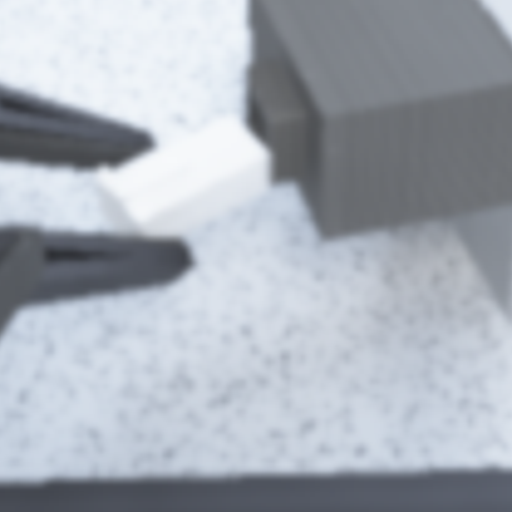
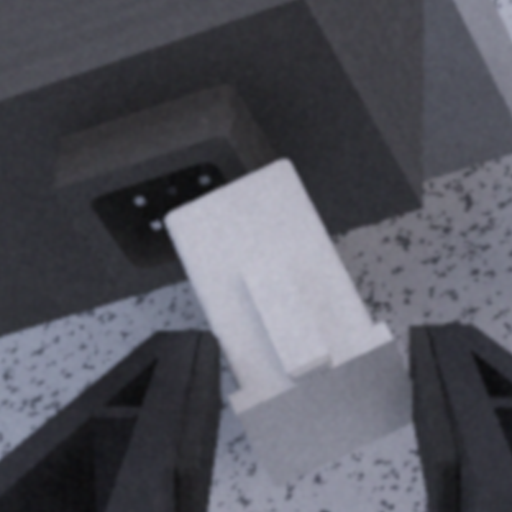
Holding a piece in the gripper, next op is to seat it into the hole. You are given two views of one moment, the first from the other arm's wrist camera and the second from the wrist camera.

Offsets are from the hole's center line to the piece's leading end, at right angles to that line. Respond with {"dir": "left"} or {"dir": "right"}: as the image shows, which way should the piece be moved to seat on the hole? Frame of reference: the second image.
{"dir": "left"}
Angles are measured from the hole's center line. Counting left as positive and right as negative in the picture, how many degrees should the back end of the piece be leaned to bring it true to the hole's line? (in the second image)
18.9°
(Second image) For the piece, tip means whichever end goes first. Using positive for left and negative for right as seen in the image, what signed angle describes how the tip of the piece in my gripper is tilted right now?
18.9°
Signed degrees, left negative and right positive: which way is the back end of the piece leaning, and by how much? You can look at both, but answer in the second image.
+18.9°
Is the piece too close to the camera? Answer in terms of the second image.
Yes.
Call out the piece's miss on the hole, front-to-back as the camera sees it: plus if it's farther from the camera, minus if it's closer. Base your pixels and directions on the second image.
-3.1 mm
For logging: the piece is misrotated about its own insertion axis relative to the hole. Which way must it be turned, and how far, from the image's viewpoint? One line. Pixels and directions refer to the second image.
counterclockwise 6.4 degrees
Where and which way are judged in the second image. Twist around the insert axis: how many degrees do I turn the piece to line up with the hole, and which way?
6.4°, counterclockwise
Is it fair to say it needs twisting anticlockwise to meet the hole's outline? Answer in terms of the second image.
Yes
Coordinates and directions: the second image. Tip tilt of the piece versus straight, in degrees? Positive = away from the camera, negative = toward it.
+6.9°
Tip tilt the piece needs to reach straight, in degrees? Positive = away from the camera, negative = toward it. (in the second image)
-6.9°
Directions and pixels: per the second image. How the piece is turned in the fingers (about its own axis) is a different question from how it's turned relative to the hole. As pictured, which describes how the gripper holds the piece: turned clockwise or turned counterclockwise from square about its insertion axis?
It's held turned counterclockwise from square.
